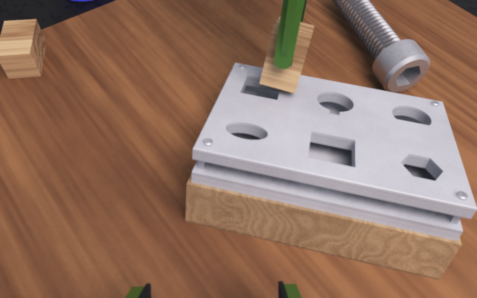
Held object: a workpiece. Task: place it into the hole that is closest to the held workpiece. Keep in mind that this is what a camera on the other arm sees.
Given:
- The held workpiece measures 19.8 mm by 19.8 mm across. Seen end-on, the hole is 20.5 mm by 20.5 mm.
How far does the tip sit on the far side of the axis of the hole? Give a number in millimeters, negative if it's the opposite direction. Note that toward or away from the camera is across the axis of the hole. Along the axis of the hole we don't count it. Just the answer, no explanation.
2.8
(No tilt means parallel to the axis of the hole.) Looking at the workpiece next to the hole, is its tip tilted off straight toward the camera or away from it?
Its tip is tilted off toward the camera.
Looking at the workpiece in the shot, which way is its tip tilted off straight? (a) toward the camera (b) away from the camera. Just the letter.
a
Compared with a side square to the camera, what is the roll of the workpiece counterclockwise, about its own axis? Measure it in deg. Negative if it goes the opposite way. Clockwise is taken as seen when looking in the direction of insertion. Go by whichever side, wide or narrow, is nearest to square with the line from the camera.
-2
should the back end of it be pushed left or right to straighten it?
left
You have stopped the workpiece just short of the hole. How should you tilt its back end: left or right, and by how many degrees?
Left, 5°
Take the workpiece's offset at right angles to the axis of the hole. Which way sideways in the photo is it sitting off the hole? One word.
right
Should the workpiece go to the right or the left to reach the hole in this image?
The left
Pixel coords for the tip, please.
(279, 83)
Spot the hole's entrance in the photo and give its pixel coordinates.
(261, 87)
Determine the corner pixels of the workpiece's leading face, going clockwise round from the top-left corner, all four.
(265, 73), (297, 81), (294, 93), (260, 84)
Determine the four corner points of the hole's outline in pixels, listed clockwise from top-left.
(247, 75), (282, 82), (277, 100), (240, 92)
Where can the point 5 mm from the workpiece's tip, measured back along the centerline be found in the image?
(281, 74)
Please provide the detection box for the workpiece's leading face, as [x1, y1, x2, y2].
[260, 73, 297, 93]
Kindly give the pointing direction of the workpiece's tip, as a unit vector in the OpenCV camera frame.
[-0.20, 0.84, 0.50]
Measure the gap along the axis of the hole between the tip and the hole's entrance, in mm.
2.8
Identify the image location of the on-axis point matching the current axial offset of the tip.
(262, 82)
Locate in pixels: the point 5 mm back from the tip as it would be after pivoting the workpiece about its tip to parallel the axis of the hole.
(280, 75)
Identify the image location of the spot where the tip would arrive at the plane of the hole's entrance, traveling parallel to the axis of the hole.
(278, 87)
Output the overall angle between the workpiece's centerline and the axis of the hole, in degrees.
10
